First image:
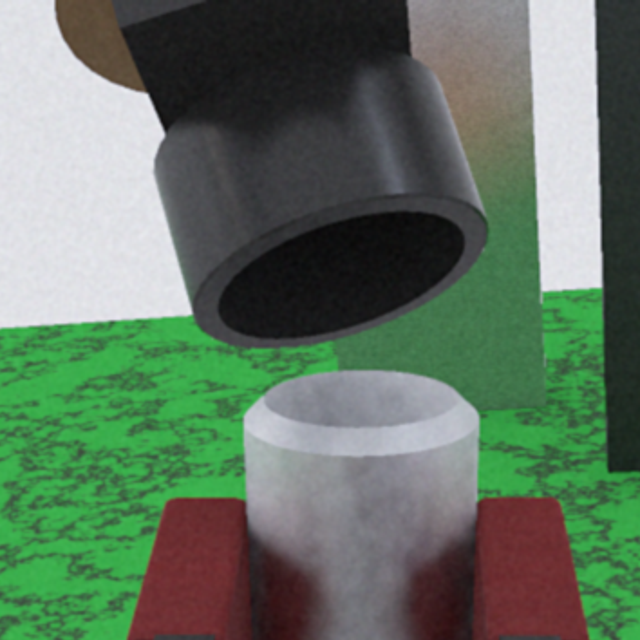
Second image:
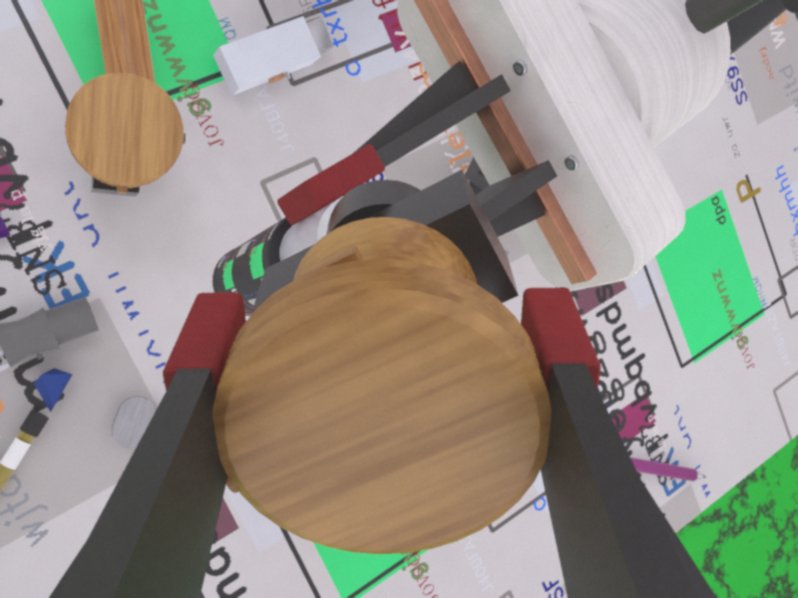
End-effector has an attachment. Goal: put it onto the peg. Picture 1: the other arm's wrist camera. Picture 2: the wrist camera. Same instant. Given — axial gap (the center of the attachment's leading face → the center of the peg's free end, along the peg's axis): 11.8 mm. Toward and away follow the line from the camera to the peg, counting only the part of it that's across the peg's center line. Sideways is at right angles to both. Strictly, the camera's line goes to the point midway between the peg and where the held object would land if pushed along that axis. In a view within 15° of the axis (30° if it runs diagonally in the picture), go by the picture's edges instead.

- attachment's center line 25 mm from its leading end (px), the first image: (271, 52)
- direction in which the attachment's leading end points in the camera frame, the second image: [0.00, -0.49, 0.87]
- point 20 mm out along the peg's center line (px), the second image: (391, 225)
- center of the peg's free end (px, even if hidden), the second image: (362, 237)
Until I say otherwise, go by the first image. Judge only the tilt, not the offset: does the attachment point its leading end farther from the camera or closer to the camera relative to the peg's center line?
closer
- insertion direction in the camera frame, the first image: [0.01, 0.92, 0.38]
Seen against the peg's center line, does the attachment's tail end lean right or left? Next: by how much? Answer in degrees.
left, 15.7°
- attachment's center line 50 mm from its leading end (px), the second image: (383, 346)
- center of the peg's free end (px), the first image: (360, 397)
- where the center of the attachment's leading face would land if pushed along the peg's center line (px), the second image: (369, 240)
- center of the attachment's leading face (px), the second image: (385, 234)
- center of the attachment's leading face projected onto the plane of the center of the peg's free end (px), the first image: (343, 400)
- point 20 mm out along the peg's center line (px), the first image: (359, 187)
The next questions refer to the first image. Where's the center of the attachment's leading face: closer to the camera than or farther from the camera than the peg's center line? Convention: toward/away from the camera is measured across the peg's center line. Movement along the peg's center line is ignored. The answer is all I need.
closer
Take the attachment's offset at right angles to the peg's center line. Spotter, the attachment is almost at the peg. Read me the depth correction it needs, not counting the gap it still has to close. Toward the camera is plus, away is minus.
-1 mm
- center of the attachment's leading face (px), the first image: (342, 279)
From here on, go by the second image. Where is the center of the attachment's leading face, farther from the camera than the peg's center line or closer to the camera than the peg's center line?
farther
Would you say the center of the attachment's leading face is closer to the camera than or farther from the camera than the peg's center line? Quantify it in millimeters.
farther, 1 mm
